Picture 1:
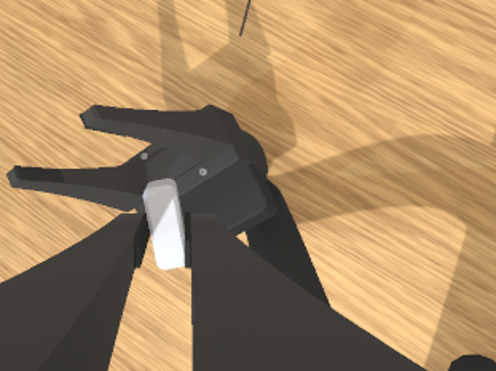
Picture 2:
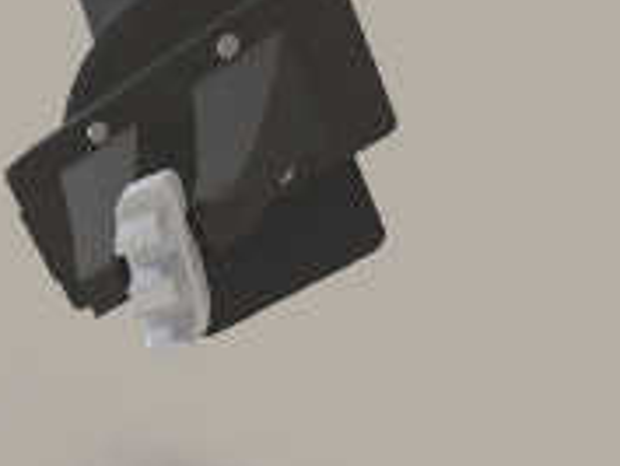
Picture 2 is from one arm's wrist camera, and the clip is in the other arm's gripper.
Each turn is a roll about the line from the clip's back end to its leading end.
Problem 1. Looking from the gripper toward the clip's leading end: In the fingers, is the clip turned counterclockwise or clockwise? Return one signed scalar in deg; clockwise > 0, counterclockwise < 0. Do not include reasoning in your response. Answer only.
-10
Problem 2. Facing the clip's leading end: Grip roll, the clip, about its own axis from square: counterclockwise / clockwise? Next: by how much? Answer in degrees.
Clockwise, 10 degrees
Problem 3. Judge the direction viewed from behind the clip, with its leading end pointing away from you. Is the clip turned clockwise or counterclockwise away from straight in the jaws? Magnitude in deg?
Counterclockwise, 10 degrees
